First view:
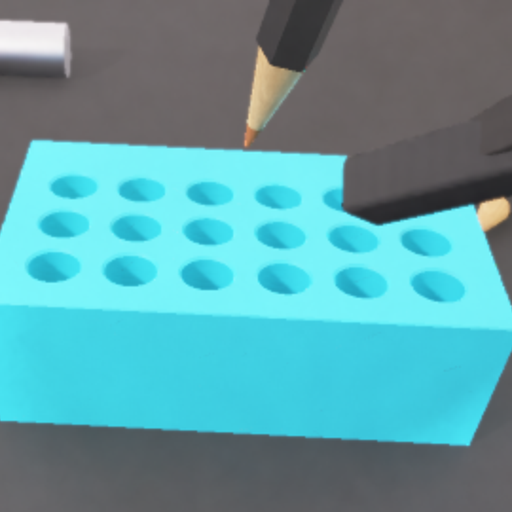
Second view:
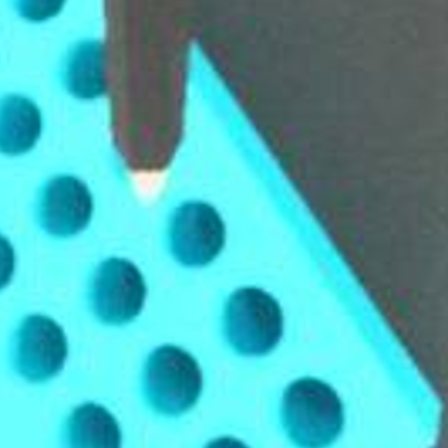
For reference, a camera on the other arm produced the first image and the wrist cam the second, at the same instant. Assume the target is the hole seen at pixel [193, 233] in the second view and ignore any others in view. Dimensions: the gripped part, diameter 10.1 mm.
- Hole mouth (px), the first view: (207, 272)
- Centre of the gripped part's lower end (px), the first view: (247, 144)
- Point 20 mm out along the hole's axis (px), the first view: (213, 185)
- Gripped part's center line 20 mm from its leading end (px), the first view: (282, 59)
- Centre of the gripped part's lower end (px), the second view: (147, 200)
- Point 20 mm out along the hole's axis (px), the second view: (167, 240)
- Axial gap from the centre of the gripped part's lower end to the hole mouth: 29.8 mm
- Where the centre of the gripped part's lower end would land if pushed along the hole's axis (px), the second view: (188, 194)
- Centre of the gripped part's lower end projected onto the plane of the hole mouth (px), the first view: (233, 282)
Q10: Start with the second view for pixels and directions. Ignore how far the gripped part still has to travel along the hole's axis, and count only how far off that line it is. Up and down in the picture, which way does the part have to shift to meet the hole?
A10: Down
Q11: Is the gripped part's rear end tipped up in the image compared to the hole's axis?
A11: Yes
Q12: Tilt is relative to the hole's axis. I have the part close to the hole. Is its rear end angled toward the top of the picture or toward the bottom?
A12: Top
